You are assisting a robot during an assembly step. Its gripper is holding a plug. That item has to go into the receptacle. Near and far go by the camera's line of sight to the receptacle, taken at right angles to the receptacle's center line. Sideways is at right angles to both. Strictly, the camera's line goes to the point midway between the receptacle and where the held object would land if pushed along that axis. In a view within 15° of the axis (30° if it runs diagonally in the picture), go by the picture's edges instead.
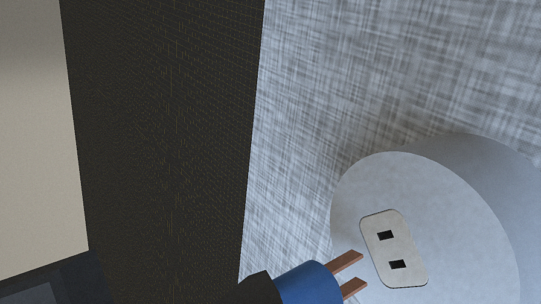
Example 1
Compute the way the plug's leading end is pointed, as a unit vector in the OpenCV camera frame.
[0.82, -0.29, 0.49]
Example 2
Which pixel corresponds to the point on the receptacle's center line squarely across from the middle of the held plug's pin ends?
(364, 263)
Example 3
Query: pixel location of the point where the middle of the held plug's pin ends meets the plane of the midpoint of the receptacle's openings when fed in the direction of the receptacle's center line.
(386, 252)
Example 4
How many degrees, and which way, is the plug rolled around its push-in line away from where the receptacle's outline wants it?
25.5° clockwise.
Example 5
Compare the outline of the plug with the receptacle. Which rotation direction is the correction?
Counterclockwise
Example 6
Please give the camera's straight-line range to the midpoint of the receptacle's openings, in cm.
17.8 cm
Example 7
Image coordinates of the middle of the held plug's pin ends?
(360, 266)
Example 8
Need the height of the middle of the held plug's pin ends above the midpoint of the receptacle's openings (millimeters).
16.9
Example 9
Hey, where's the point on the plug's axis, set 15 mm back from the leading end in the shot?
(332, 283)
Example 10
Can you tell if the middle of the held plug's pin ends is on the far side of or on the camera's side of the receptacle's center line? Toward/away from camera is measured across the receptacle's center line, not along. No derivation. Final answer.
Far side
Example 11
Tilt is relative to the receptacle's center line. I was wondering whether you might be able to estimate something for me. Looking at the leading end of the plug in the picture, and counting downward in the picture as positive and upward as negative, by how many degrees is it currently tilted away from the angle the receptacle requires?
-2.2°
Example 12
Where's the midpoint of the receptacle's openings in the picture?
(391, 249)
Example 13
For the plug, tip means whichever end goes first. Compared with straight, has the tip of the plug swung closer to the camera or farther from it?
closer
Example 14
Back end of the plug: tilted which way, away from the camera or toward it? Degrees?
Away from the camera, 7.7°
